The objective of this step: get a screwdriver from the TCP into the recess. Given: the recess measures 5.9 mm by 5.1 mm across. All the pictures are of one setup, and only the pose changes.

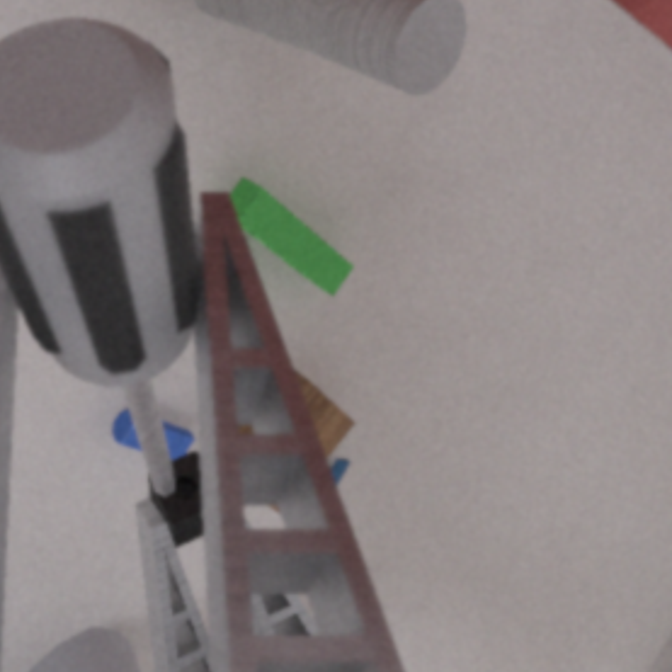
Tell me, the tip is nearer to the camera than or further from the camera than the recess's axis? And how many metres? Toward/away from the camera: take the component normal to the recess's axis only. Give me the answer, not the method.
Nearer, 0.0019 m

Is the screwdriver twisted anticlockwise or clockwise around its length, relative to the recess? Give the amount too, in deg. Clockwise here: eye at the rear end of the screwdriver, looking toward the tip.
Clockwise, 23 degrees
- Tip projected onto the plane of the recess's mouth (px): (164, 494)
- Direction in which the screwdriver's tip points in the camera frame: [0.10, 0.45, 0.89]

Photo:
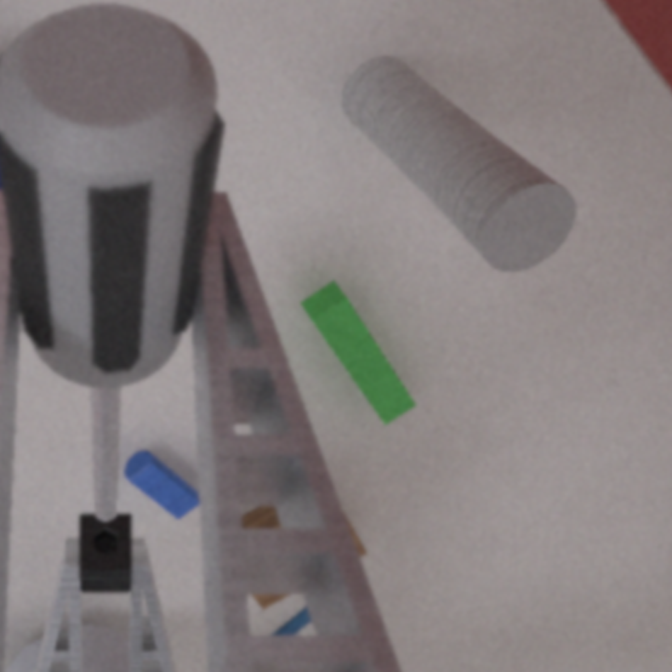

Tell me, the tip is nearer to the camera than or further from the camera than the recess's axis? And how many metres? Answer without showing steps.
0.0000 m

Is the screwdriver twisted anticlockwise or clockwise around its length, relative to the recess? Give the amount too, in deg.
0 degrees
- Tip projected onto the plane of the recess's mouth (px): (105, 541)
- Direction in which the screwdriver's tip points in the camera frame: [-0.03, 0.51, 0.86]

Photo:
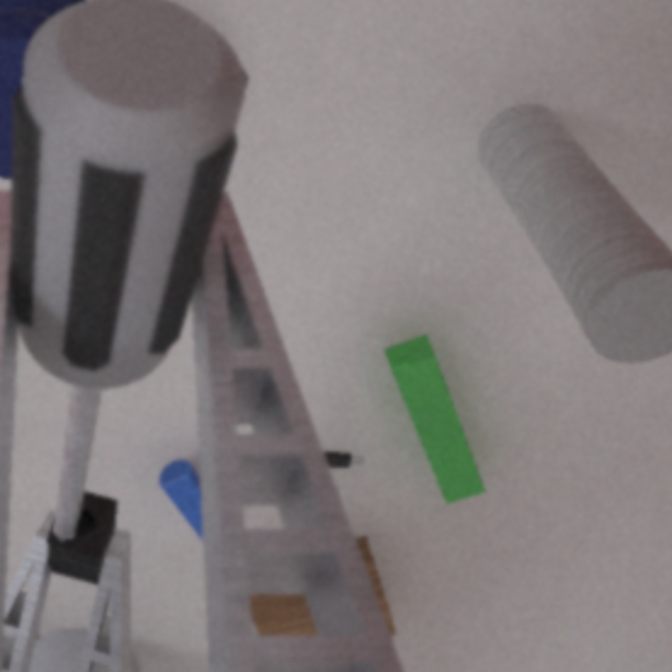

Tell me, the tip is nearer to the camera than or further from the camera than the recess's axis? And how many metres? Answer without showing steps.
Nearer, 0.0022 m

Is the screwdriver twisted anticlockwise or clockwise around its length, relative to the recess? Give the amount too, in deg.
Clockwise, 3 degrees
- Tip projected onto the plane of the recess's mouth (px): (64, 532)
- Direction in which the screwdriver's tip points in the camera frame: [-0.11, 0.54, 0.83]

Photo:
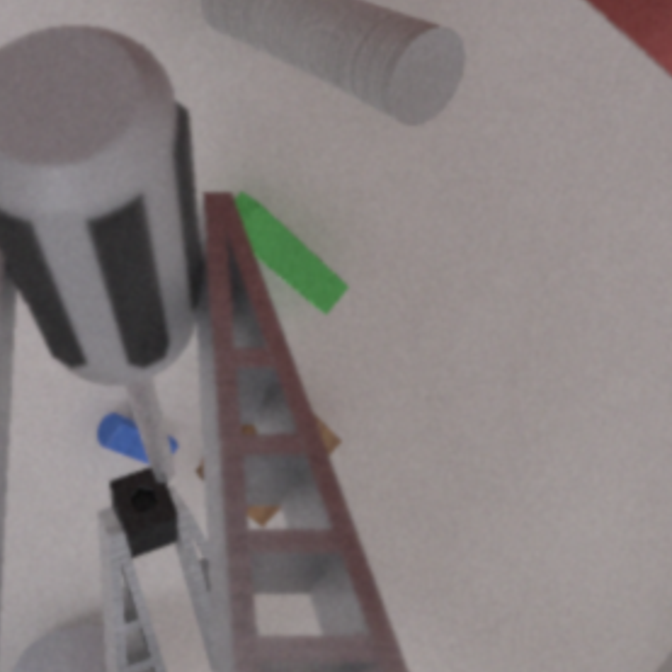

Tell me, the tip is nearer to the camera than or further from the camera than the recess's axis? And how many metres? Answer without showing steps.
Further, 0.0023 m

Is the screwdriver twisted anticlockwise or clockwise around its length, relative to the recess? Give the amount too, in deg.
0 degrees
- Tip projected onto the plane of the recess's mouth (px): (164, 489)
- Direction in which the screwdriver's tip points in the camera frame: [0.10, 0.43, 0.90]

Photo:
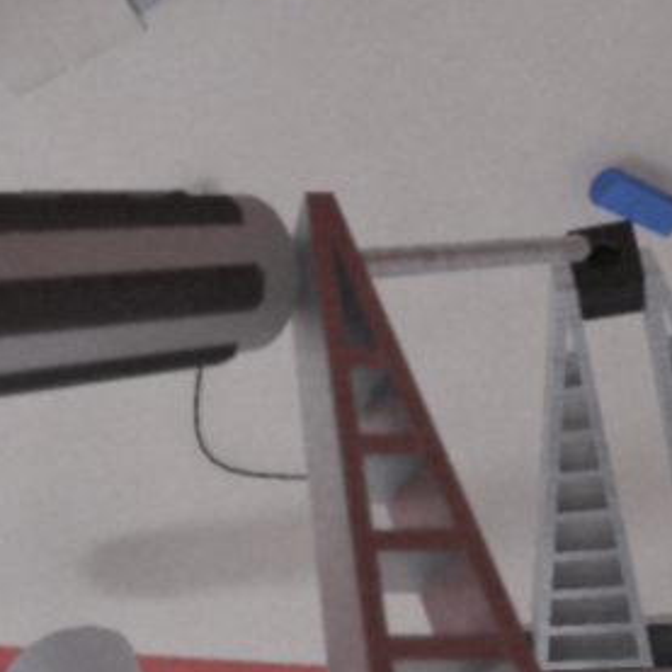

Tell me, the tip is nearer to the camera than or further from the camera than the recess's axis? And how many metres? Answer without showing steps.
Nearer, 0.0016 m

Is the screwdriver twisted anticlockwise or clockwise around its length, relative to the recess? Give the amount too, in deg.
0 degrees
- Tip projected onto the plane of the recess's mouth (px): (581, 266)
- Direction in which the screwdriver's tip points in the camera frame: [0.81, -0.07, 0.59]

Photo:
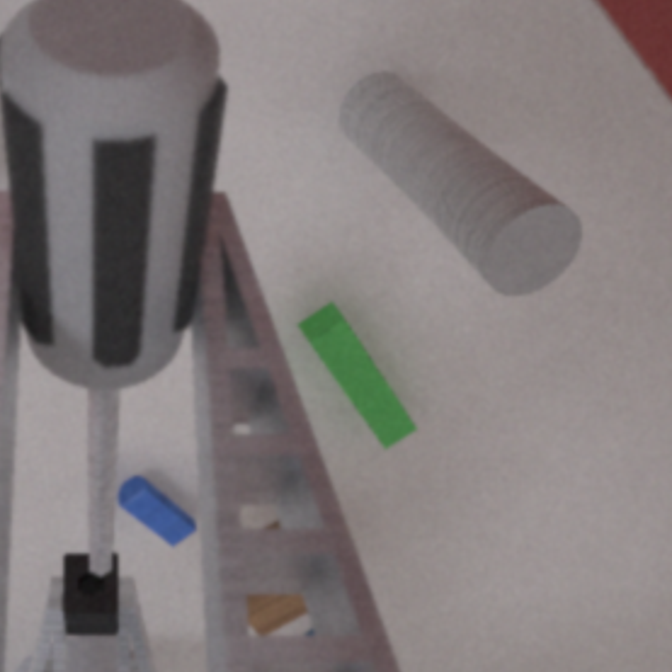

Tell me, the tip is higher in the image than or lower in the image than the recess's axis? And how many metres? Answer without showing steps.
Lower, 0.0008 m

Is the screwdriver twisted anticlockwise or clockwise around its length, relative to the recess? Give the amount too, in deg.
0 degrees
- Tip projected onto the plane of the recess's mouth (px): (100, 586)
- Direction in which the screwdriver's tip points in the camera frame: [-0.04, 0.61, 0.79]

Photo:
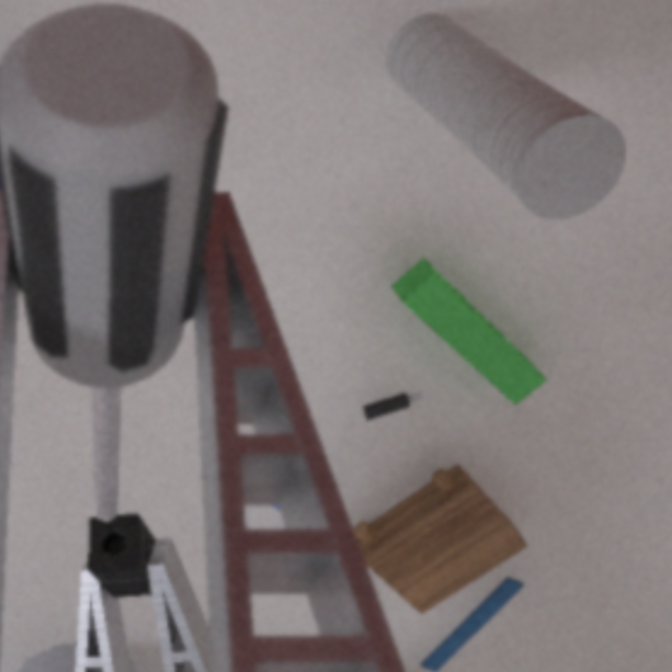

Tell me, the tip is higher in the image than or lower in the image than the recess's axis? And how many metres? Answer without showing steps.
0.0000 m

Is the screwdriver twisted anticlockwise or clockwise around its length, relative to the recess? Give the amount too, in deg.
Anticlockwise, 10 degrees
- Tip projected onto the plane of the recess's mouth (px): (128, 541)
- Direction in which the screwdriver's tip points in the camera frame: [-0.03, 0.51, 0.86]

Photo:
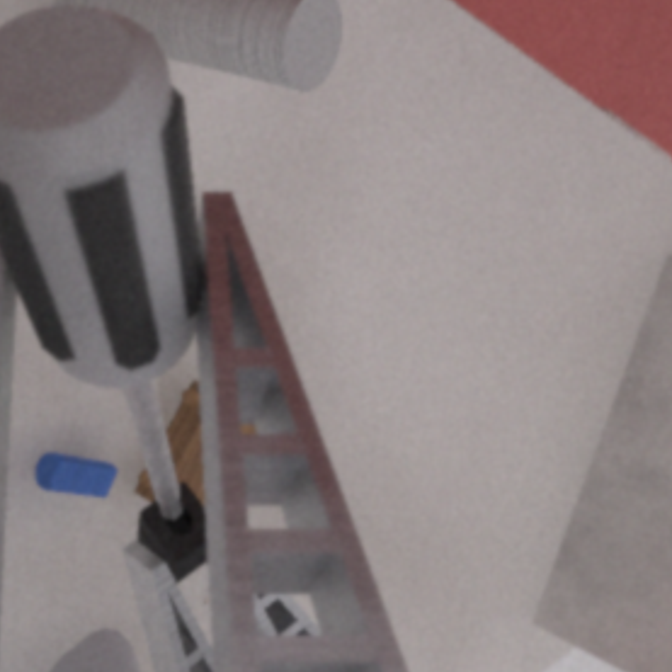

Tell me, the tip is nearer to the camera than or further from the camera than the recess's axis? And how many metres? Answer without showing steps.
Further, 0.0020 m
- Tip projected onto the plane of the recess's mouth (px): (171, 509)
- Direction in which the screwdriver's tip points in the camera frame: [0.11, 0.50, 0.86]
